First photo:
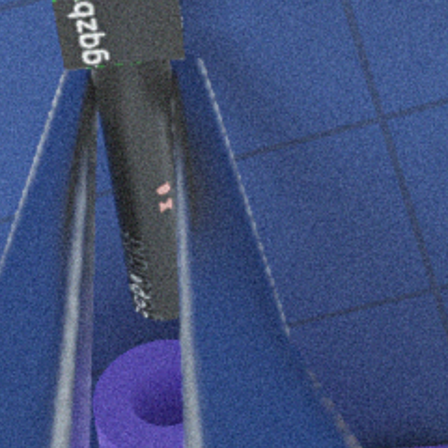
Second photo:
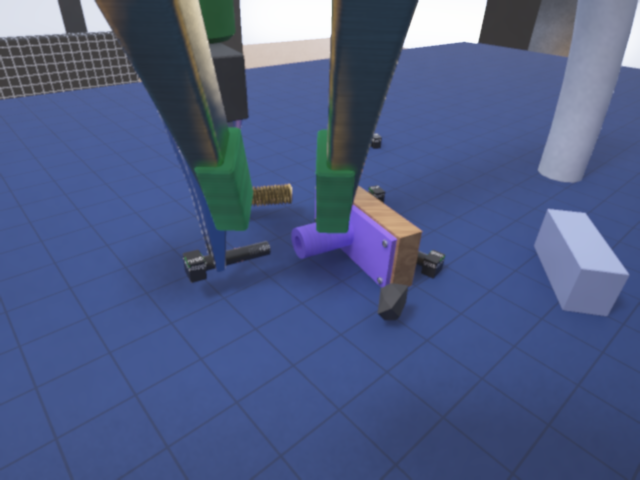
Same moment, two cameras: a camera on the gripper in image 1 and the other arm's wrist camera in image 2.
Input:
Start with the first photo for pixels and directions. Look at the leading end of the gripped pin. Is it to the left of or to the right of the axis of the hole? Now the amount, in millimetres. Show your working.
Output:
Tip at (165, 293), hole at (167, 396)
Gap along the axis ≈ 24.4 mm
Pushed straight in, it lands at (181, 404)
Its miss has a component of 12.8 px right
Scale that way ≈ 6.21 px/mm
Offset = 12.8 / 6.21 = 2.1 mm
So: right, 2.1 mm
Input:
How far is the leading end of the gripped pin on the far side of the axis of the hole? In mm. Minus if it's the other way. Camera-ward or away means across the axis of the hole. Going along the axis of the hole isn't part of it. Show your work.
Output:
The first photo: tip at (165, 293), hole at (167, 396)
The second photo: tip at (267, 247), hole at (298, 243)
Let g be the gap along the axis, d the offset away from the first photo's camera, and s the offset to the right in the first photo
s ≈ 2.1 mm
In the first photo it looks 14.6 mm out along the axis: 0.66 g + 0.75 d - 0.01 s = 14.6
In the second photo it looks 22.9 mm out along the axis: 0.92 g + 0.2 d + 0.32 s = 22.9
Solving: g = 24.6 mm, d = -2.2 mm
So: -2.2
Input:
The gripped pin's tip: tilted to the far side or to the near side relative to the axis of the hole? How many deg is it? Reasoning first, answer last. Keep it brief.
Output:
Tip at (165, 293)
50 mm back along its center line: (124, 25)
If it were straight, that would be at (127, 18)
The difference has a component of 5.5 px to the near side
At about 4.15 px/mm, that's 5.5 / 4.15 = 1.3 mm
Its rear end leans asin(1.3 / 50) = 1° that way, so its tip points to the far side
So: far side, 1°
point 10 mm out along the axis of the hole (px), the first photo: (160, 352)
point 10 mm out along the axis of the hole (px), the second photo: (286, 246)
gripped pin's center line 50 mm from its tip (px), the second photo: (201, 264)
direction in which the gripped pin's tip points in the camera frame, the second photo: [0.87, -0.22, 0.45]
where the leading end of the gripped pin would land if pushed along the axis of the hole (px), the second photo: (297, 240)
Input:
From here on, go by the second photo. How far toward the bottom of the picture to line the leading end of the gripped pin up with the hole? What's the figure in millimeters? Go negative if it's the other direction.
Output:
2.8
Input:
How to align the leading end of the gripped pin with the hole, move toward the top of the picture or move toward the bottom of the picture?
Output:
down
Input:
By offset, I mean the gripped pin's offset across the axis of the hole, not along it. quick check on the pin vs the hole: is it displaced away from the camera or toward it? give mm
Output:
away from the camera, 0.7 mm
